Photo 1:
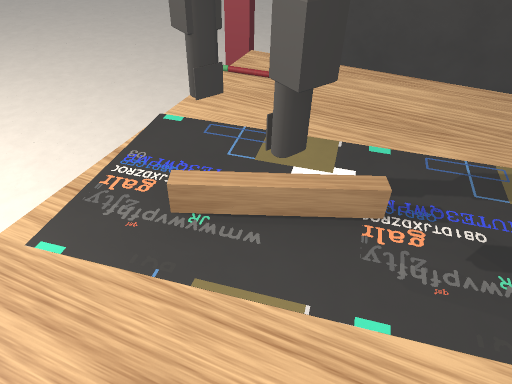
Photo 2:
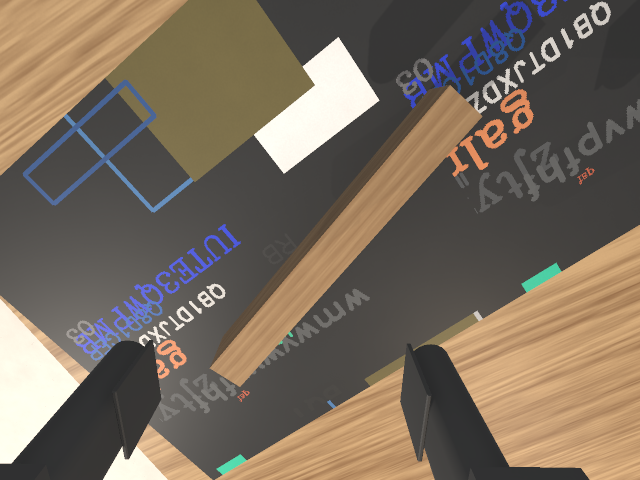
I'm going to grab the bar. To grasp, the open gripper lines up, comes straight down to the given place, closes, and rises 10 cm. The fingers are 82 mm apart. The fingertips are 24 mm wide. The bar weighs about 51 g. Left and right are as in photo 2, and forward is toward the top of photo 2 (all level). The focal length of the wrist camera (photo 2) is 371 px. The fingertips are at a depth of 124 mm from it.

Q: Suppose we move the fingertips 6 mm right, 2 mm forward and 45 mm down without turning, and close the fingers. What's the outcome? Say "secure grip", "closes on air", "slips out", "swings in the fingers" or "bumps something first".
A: closes on air
